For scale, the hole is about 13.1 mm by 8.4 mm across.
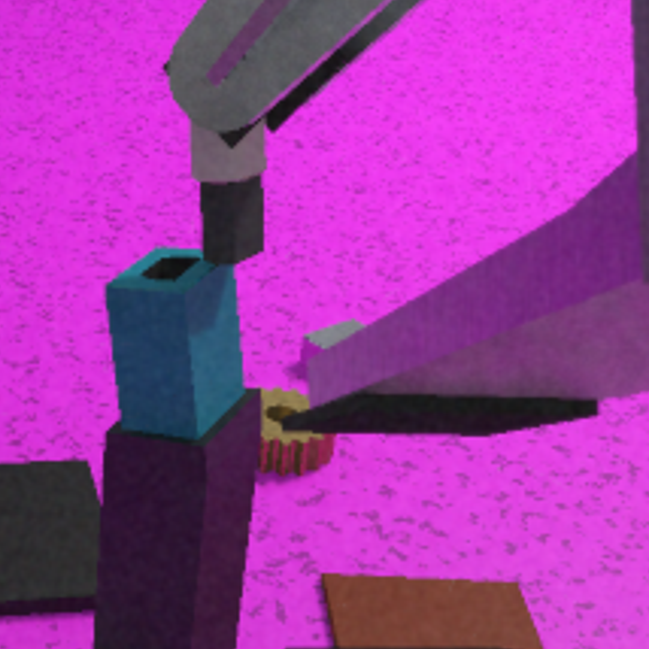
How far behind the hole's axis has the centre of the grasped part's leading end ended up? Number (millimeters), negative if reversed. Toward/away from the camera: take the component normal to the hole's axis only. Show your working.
Leading end at (231, 257), hole at (169, 267)
Gap along the axis ≈ 0.9 mm
Pushed straight in, it lands at (232, 261)
Its miss has a component of 0.3 px toward the viewer
Scale that way ≈ 1.77 px/mm
Offset = 0.3 / 1.77 = 0.2 mm
Answer: -0.2
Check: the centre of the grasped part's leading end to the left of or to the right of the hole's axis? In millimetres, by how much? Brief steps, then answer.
Leading end at (231, 257), hole at (169, 267)
Gap along the axis ≈ 0.9 mm
Pushed straight in, it lands at (232, 261)
Its miss has a component of 62.8 px to the right
Scale that way ≈ 5.18 px/mm
Offset = 62.8 / 5.18 = 12.1 mm
Answer: 12.1 mm right
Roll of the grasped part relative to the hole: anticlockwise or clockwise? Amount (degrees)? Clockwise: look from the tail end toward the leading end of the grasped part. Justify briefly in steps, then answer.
Across its leading end, its midline runs from (213, 255) to (250, 258)
Matched to the hole, that would run from (213, 256) to (250, 258)
So it's rolled about 1° clockwise
Answer: 1° clockwise
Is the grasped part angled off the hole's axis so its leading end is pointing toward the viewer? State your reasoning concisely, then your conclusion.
If it were straight, the grasped part would be seen about 70° from end-on
It's seen about 77° from end-on
Its tail end leans 77 - 70 = 7° away from the viewer, so its leading end points toward the viewer
Answer: Yes
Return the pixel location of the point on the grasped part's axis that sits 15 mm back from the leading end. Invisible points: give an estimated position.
(229, 180)
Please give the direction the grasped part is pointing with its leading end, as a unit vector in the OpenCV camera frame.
[0.07, 0.95, 0.31]
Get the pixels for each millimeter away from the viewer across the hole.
1.8
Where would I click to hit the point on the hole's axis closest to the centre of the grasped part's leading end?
(169, 263)
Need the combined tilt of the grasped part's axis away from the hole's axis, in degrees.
7
